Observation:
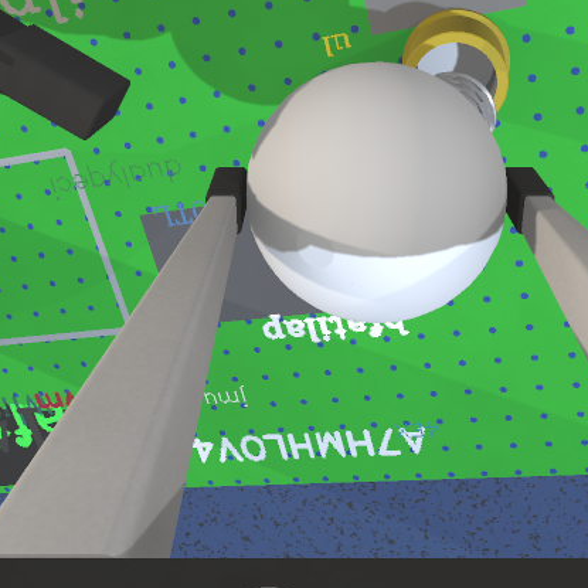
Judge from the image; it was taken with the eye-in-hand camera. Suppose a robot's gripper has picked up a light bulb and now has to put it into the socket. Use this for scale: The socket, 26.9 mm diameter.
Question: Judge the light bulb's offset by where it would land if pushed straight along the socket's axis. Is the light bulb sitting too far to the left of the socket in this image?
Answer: No

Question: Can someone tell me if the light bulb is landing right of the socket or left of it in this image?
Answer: It's landing right of it.

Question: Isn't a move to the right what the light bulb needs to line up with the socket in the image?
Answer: No

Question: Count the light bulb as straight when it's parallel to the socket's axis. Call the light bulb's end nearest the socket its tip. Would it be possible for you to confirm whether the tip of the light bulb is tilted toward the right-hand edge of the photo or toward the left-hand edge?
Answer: It is tilted toward the right-hand edge.

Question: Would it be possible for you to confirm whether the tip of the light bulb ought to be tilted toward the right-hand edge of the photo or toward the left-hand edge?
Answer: It ought to be tilted toward the left-hand edge.

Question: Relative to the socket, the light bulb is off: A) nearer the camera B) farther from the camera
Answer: B
